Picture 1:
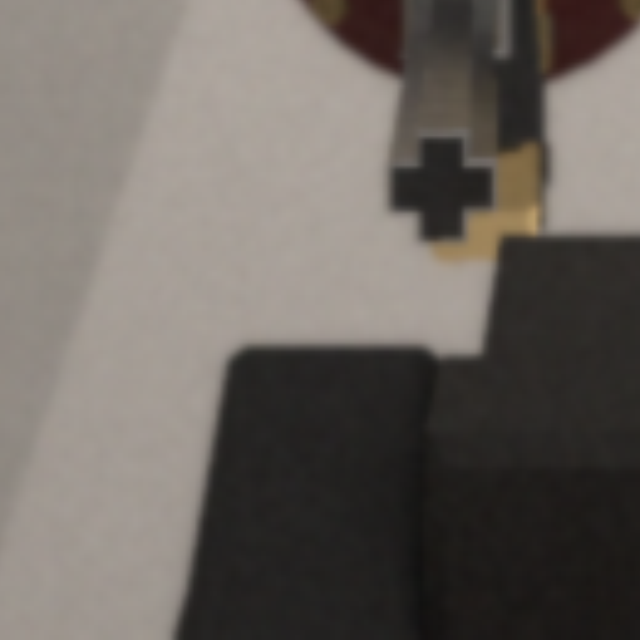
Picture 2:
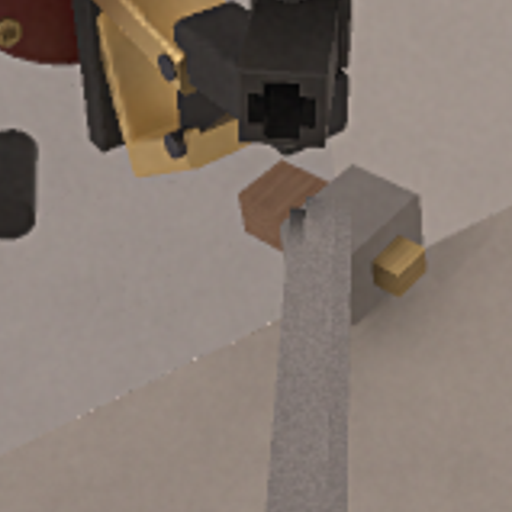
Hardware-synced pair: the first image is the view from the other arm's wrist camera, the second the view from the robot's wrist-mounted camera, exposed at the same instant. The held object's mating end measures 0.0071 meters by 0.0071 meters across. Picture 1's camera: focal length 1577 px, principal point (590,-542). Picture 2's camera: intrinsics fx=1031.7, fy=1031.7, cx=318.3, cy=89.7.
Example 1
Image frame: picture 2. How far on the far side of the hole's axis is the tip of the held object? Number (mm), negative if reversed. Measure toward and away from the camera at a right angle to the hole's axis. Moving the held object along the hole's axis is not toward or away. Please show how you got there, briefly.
Picture 2: tip at (320,217), hole at (281,111)
Picture 1: tip at (442,188), hole at (590,329)
Let g be the gap along the axis, d the offset away from picture 2's camera, and s the offset to the right in picture 2
s ≈ 6.7 mm
In picture 2 it looks 11.4 mm out along the axis: 0.57 g + 0.82 d - 0.04 s = 11.4
In picture 1 it looks -9.6 mm across the axis (right is positive): -0.99 d - 0.12 s = -9.6
Solving: g = 7.7 mm, d = 8.9 mm
Answer: 8.9
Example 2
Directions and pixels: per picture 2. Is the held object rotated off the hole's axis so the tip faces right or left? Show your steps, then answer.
Tip at (320,217)
30 mm back along its center line: (310,437)
If it were straight, that would be at (292,423)
The difference has a component of 19.9 px right
At about 10.57 px/mm, that's 19.9 / 10.57 = 1.9 mm
Its back end leans asin(1.9 / 30) = 4° that way, so its tip points left
Answer: left
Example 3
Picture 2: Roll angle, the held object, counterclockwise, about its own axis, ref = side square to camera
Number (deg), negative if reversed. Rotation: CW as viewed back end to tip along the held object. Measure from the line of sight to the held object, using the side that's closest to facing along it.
1
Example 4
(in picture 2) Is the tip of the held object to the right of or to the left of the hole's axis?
right
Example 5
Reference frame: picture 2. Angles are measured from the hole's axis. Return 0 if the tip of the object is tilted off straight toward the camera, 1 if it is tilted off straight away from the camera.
0
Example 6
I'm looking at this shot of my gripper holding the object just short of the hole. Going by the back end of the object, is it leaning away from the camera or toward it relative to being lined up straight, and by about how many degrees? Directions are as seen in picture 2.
Away from the camera, 3°
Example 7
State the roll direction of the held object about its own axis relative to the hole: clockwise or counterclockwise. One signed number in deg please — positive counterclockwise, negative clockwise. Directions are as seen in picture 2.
0
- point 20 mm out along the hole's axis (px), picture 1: (590,217)
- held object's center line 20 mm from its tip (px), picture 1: (449,92)
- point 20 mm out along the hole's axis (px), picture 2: (258,218)
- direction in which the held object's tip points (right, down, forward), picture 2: [0.03, -0.60, 0.80]
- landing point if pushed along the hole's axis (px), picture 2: (325,177)
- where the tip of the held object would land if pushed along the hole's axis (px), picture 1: (430,228)
